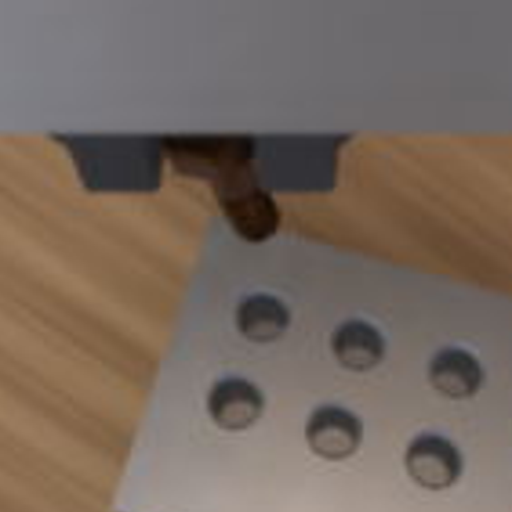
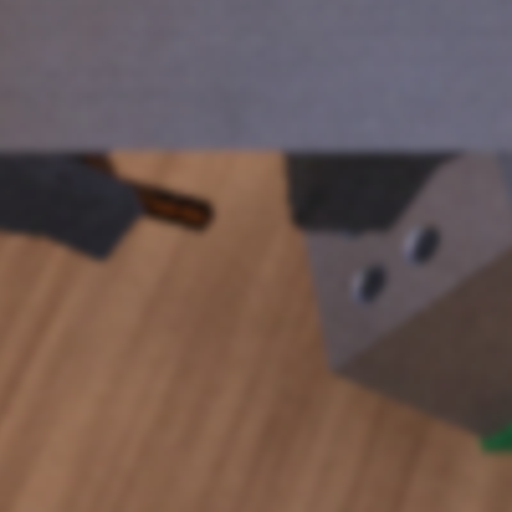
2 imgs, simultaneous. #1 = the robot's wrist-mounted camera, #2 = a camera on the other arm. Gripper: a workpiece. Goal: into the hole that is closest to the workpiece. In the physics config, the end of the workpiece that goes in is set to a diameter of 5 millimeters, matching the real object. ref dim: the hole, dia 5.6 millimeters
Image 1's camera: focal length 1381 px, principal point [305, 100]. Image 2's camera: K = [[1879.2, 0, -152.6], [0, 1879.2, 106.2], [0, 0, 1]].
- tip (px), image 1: [257, 221]
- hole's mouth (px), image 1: [262, 314]
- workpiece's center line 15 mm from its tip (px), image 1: [224, 160]
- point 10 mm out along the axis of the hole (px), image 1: [260, 291]
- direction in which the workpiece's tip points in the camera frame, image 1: [0.17, 0.45, 0.88]
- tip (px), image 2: [203, 216]
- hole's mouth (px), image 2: [369, 283]
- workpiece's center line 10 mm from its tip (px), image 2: [150, 201]
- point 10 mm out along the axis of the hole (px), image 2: [318, 260]
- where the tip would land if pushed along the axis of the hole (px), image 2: [363, 288]
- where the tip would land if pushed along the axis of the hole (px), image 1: [265, 304]
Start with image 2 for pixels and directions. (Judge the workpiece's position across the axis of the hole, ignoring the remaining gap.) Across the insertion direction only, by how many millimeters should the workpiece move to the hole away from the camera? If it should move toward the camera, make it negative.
-1 mm
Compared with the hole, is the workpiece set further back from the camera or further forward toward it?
Further back
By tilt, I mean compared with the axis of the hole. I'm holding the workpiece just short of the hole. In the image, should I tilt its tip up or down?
Down
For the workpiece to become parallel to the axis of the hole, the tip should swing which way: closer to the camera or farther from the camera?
closer
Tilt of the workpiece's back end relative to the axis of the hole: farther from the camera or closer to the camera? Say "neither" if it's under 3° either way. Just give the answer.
closer
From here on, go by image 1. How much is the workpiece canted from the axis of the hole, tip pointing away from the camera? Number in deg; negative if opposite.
-4.1
